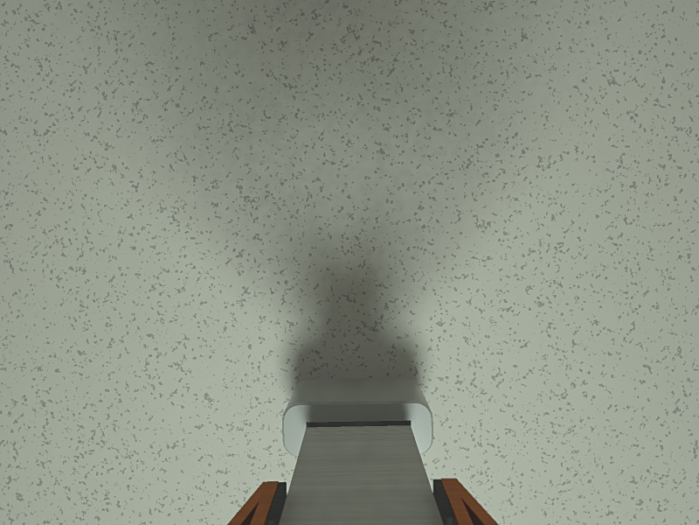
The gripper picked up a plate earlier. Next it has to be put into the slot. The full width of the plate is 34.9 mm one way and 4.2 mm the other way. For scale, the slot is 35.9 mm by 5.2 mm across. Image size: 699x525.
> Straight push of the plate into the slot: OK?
Yes. It's lined up and straight, so guide it straight in.

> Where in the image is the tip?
[358, 432]

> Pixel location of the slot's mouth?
[358, 428]

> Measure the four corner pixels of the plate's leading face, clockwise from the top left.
[306, 427], [410, 425], [410, 437], [306, 439]

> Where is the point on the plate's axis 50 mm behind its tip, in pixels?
[360, 510]

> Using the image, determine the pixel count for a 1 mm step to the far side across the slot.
2.9

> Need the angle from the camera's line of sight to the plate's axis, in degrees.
20°

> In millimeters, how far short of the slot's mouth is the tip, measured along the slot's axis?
3.4 mm

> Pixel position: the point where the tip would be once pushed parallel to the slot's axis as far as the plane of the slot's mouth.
[358, 428]

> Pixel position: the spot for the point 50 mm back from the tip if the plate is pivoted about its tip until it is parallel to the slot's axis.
[359, 512]
